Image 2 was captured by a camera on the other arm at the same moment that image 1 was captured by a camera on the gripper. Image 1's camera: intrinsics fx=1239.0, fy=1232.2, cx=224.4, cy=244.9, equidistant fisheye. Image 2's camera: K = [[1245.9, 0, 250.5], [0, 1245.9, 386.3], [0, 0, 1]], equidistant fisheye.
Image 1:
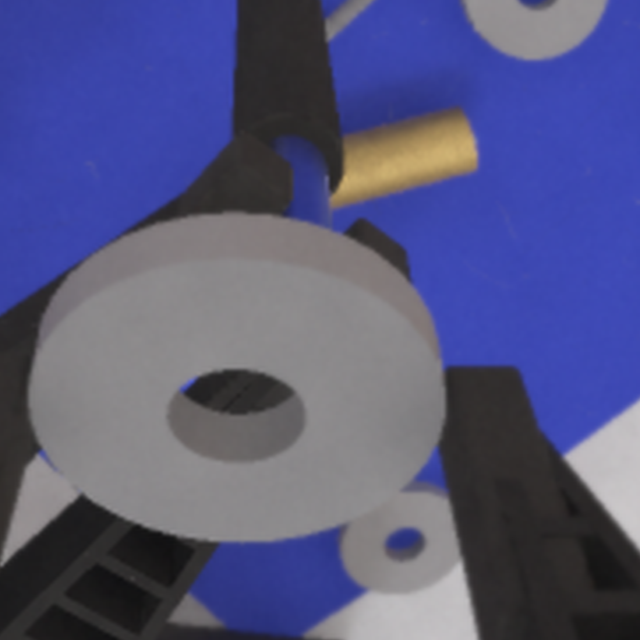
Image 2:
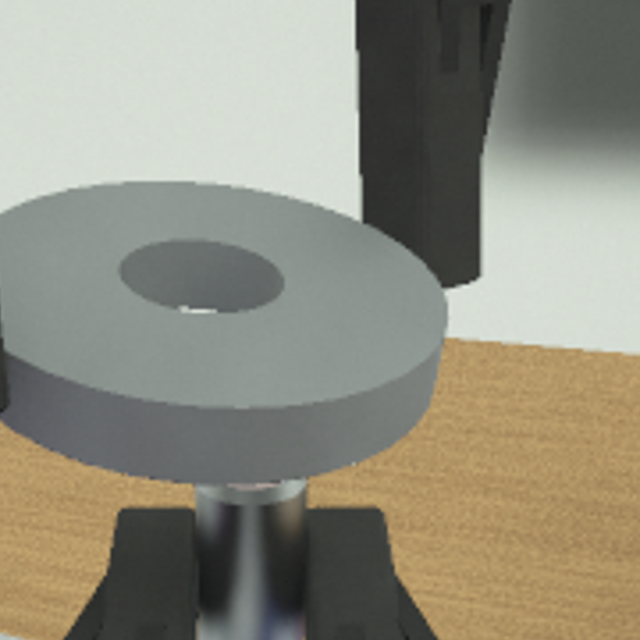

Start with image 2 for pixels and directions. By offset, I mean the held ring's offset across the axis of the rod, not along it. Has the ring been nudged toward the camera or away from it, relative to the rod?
Toward it
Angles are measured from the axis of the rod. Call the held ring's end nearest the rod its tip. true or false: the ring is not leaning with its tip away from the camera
false
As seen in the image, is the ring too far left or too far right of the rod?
Too far left
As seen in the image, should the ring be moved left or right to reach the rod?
Right
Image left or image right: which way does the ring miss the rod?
Image left
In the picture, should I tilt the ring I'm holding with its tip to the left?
No
